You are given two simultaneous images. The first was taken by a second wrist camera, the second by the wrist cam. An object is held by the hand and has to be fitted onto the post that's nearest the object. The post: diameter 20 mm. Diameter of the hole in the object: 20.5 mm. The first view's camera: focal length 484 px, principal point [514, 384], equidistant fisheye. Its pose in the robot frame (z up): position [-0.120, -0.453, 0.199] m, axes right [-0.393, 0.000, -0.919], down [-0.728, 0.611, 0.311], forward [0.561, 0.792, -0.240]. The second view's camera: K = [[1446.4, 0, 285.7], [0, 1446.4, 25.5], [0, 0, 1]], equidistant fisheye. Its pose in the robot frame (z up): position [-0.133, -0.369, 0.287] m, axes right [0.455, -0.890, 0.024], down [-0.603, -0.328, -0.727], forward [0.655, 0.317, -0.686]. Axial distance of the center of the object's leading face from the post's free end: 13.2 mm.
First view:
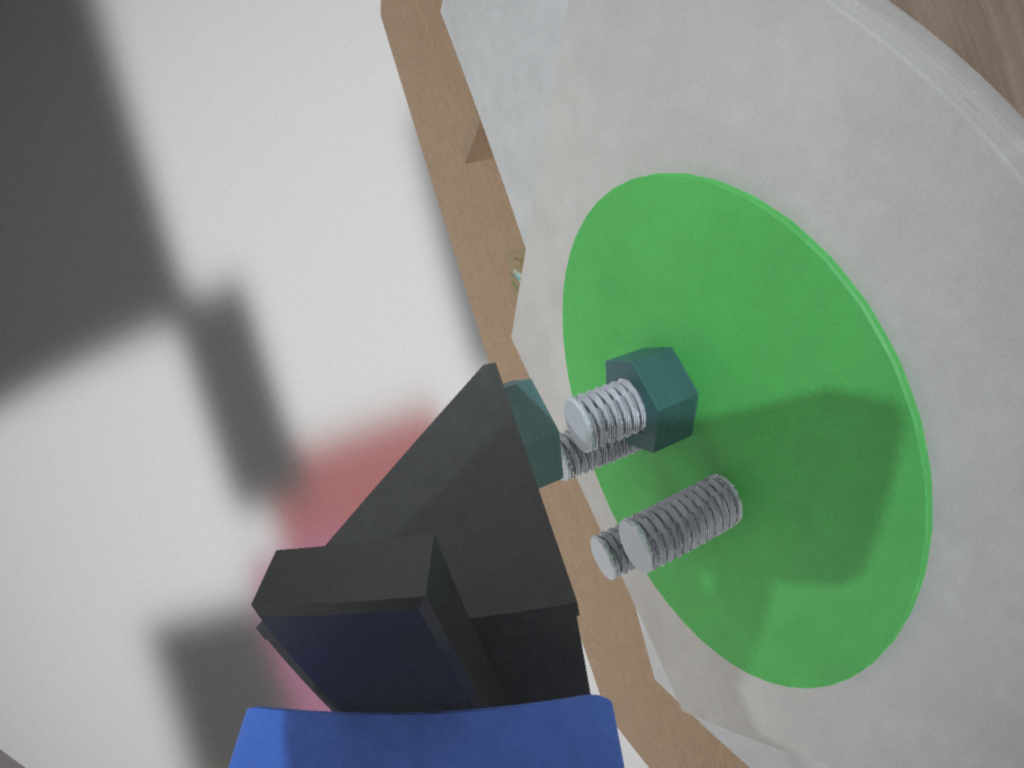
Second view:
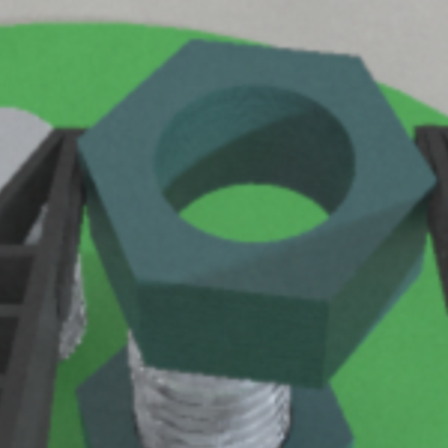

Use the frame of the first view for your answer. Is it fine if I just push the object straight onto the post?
Not yet. Move the object 4.1 mm toward the bottom of the picture and 3.0 mm to the far side. Then guide it straight on.
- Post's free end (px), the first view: [576, 426]
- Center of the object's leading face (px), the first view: [538, 426]
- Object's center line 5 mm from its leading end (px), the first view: [523, 432]
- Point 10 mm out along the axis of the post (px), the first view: [549, 436]
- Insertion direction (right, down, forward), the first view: [0.92, -0.31, 0.24]
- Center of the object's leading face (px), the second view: [254, 257]
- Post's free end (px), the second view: [210, 323]
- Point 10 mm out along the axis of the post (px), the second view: [208, 272]
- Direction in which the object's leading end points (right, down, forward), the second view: [-0.02, 0.70, 0.71]
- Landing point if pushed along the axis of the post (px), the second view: [253, 325]
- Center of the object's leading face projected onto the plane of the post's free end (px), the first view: [574, 413]
